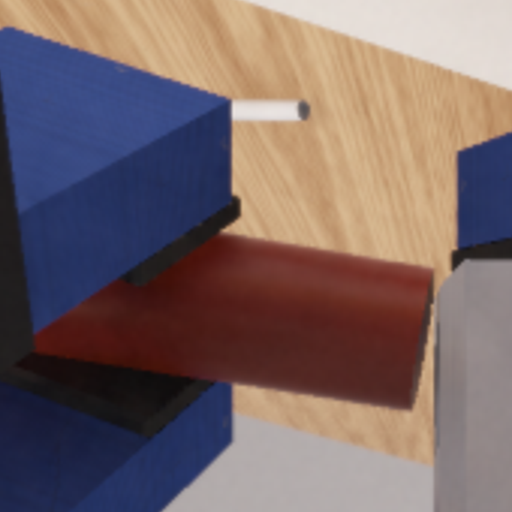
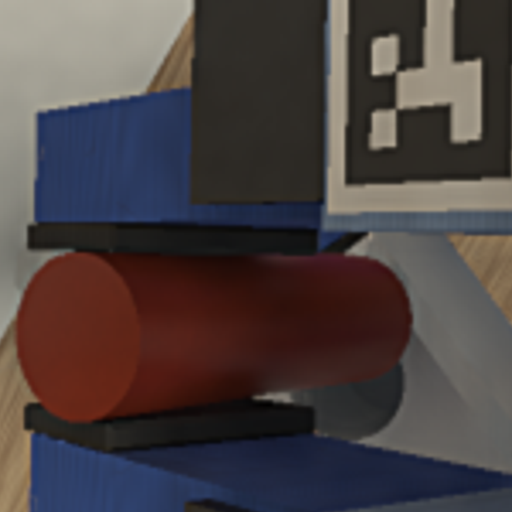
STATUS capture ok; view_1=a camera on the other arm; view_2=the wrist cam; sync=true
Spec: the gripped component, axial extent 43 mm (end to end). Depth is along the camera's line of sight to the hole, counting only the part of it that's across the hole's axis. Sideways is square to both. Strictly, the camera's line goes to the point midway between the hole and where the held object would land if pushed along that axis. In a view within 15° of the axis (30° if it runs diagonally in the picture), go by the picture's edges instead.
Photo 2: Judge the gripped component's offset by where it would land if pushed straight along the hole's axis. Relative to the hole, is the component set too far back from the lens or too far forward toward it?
Too far forward toward the lens, 4.5 mm.
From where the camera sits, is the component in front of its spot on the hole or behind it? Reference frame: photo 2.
in front
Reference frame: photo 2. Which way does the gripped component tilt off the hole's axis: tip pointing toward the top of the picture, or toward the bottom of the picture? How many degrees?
8° down
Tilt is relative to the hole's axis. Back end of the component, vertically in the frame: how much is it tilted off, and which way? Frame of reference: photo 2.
8°, up
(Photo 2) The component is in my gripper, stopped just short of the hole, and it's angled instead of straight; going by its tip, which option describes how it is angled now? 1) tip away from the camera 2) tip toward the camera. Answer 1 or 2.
2
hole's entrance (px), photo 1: (436, 385)
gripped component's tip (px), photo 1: (423, 340)
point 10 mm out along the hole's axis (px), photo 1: (329, 385)
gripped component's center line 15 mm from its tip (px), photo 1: (256, 312)
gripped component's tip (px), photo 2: (355, 318)
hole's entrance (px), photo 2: (343, 378)
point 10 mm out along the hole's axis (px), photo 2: (306, 394)
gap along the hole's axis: 1.3 mm
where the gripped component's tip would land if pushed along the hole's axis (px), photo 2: (360, 316)
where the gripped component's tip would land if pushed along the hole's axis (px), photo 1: (438, 340)
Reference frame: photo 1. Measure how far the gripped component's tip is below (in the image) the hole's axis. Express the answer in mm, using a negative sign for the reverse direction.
-4.3
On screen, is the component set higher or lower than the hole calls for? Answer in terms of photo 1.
higher
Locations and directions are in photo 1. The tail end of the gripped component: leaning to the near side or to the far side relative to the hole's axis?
far side
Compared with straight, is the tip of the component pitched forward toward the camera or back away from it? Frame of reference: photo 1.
The tip is pitched forward toward the camera.
